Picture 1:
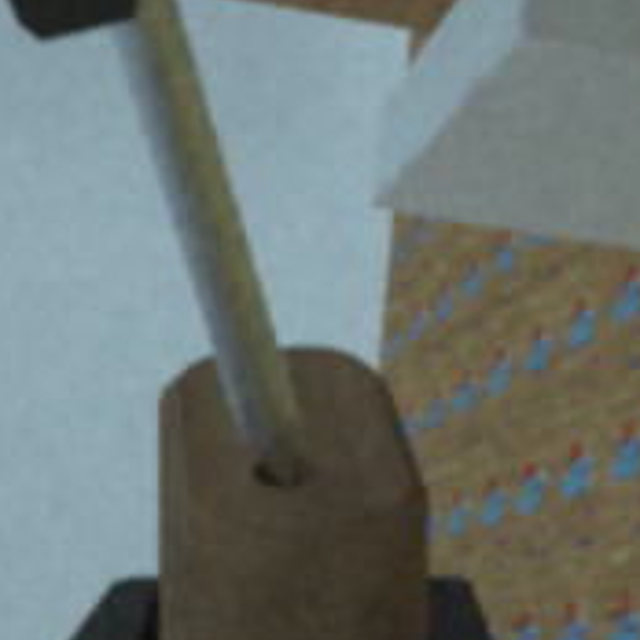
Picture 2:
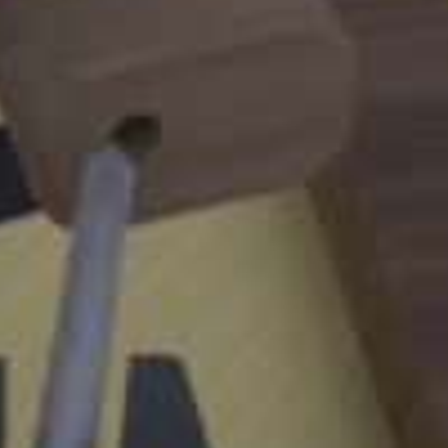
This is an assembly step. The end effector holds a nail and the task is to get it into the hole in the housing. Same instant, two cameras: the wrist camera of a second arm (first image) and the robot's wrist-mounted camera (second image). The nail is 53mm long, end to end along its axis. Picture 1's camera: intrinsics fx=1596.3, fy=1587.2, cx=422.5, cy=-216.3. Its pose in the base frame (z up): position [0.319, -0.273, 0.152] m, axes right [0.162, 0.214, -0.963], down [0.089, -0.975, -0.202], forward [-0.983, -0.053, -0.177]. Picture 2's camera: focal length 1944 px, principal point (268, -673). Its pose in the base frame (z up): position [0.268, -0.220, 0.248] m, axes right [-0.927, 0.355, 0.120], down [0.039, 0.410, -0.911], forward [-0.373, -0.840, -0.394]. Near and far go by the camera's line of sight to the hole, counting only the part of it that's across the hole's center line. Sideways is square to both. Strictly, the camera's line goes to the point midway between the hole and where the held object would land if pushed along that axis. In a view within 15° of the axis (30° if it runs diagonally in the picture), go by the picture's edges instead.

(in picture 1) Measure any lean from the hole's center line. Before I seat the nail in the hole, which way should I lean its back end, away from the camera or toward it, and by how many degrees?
Away from the camera, by 22 degrees.

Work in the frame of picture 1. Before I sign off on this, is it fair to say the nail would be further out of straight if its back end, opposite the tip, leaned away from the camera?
No

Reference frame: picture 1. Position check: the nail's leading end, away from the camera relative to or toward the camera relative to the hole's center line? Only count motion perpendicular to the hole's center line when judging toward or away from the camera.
Toward

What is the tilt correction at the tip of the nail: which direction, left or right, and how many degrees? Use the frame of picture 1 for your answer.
Left, 12°

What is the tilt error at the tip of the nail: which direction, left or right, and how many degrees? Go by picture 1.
Right, 12°
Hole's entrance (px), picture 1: (283, 471)
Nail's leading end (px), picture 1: (287, 482)
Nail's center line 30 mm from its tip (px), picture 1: (168, 95)
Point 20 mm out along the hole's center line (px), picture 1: (286, 153)
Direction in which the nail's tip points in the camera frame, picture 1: [0.16, 0.87, 0.47]
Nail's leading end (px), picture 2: (112, 145)
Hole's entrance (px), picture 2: (135, 137)
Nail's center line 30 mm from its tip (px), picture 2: (80, 348)
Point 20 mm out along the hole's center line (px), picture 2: (229, 319)
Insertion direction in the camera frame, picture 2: [-0.37, -0.22, 0.90]
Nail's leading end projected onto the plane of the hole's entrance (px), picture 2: (111, 143)
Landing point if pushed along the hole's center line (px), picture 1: (287, 486)

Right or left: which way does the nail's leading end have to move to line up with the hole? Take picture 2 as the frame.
Right

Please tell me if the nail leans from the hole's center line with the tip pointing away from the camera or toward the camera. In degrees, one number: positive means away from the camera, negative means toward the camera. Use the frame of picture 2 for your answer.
22

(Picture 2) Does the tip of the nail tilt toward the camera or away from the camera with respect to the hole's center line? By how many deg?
Away, 22°
